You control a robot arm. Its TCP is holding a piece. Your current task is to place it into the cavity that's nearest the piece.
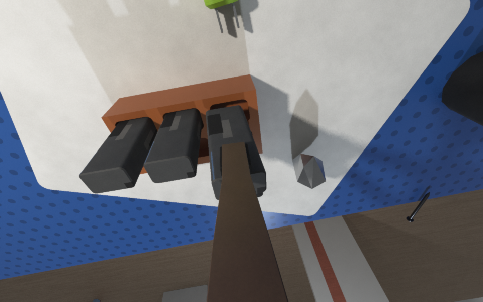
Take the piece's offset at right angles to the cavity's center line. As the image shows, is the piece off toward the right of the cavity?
No
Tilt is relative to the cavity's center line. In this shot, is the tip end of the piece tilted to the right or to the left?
It's tilted to the left.
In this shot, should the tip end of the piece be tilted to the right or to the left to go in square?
It should be tilted to the right.
